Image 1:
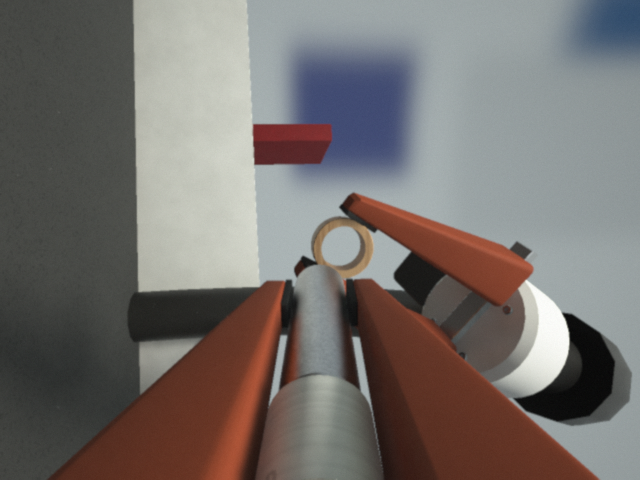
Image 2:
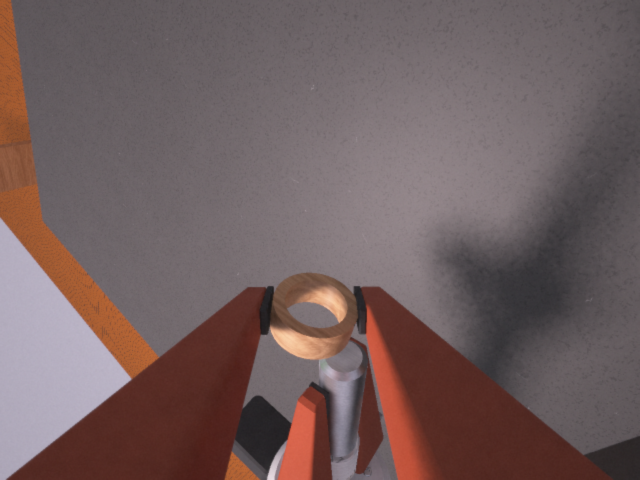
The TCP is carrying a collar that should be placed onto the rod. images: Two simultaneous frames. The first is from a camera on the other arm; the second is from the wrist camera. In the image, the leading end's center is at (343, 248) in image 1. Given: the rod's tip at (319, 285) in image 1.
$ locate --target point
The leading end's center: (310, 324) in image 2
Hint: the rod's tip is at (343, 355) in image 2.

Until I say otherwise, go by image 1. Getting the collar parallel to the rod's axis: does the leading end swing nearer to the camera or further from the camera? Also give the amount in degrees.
Further, 7°

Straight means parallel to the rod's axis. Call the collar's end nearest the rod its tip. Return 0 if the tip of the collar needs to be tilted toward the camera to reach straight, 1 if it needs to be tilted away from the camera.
1

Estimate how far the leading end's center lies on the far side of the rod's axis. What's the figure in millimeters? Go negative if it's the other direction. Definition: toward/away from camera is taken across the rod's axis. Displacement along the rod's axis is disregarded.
-5.6

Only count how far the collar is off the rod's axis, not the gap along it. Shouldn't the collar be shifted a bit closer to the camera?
No
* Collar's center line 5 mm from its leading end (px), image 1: (341, 246)
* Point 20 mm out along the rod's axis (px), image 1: (319, 265)
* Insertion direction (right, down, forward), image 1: [0.00, 0.28, -0.96]
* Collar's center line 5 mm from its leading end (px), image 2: (313, 313)
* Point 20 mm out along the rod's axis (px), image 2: (346, 317)
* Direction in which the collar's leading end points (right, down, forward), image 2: [-0.19, 0.78, 0.60]
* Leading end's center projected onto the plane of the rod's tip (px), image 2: (311, 366)
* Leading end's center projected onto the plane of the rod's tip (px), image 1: (347, 267)
